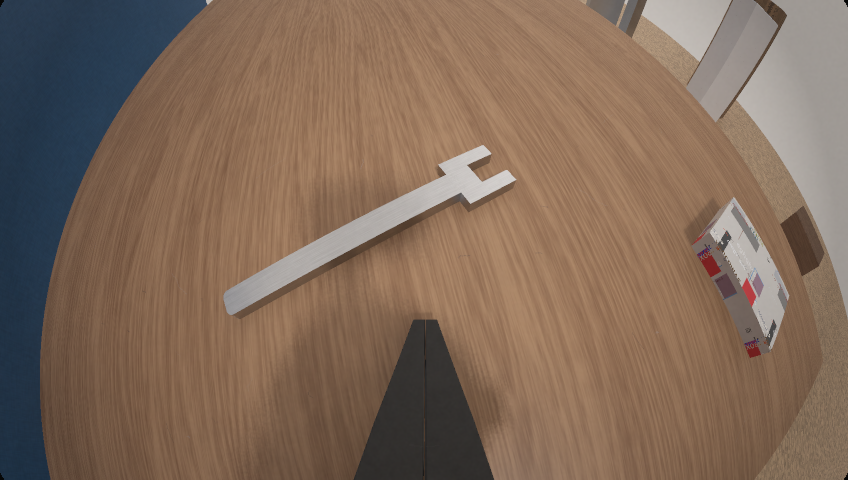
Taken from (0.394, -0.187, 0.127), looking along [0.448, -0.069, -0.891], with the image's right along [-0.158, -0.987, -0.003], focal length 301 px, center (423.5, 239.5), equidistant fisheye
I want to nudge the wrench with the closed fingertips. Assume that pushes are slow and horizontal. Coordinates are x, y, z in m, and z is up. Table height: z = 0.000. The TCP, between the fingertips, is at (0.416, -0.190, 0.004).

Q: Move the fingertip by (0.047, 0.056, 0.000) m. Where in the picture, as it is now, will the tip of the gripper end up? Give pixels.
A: (294, 244)

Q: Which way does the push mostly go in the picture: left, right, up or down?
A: left

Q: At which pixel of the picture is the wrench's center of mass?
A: (381, 224)

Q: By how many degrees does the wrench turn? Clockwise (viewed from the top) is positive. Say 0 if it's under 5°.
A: 15
